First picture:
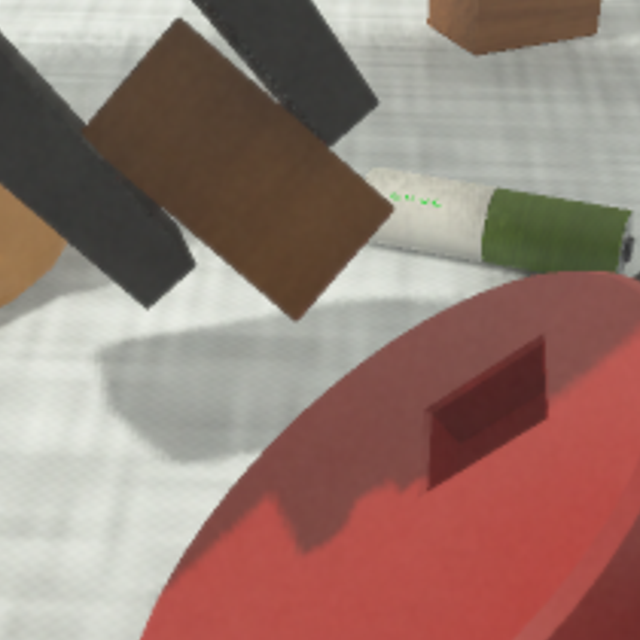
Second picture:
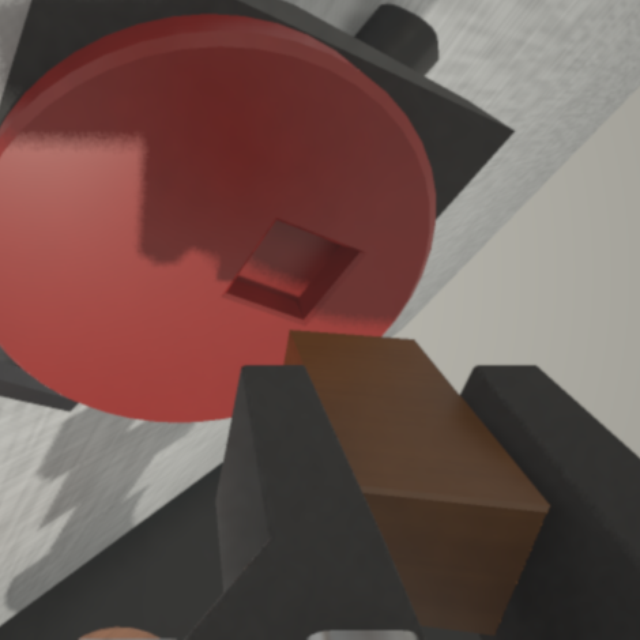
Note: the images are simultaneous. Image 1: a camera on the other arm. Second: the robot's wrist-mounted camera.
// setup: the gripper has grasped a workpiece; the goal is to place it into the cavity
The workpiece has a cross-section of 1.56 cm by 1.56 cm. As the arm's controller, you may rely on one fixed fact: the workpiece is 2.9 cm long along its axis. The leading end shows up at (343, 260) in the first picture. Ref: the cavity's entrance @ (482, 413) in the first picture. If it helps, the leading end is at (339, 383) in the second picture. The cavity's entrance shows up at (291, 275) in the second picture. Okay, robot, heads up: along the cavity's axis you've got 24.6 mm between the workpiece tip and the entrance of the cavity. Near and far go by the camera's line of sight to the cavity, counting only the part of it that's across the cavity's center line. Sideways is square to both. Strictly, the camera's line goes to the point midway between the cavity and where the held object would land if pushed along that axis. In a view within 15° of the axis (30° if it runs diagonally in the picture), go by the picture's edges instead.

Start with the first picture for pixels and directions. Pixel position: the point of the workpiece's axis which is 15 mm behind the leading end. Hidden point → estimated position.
(236, 167)

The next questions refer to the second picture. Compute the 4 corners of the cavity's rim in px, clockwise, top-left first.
(277, 222), (361, 254), (304, 322), (226, 295)

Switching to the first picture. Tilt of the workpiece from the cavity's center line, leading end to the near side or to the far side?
Near side

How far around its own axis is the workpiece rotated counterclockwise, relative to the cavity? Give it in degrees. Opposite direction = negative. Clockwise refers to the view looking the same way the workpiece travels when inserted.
22

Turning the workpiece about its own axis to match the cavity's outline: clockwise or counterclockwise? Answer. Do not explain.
Clockwise

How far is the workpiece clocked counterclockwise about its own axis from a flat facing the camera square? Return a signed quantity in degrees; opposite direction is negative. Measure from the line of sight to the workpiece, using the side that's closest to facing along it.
-1

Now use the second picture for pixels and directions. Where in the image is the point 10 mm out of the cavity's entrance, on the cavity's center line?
(308, 313)

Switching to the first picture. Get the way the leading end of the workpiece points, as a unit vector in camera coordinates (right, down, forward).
[0.75, 0.65, 0.13]

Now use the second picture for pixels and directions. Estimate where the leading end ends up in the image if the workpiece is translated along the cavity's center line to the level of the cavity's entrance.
(291, 276)

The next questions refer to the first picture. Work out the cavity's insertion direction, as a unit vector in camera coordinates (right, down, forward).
[0.64, 0.67, 0.37]

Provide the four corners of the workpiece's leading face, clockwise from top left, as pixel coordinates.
(386, 202), (397, 208), (296, 323), (294, 308)

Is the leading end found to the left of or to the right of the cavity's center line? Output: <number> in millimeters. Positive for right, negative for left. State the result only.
0.0

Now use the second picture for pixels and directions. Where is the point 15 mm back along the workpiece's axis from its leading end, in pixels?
(375, 458)

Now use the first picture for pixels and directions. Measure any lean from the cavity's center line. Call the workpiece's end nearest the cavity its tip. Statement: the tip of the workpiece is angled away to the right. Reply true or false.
true

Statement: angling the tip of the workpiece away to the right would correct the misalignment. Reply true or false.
false

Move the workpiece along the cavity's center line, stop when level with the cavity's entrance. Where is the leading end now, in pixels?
(483, 413)
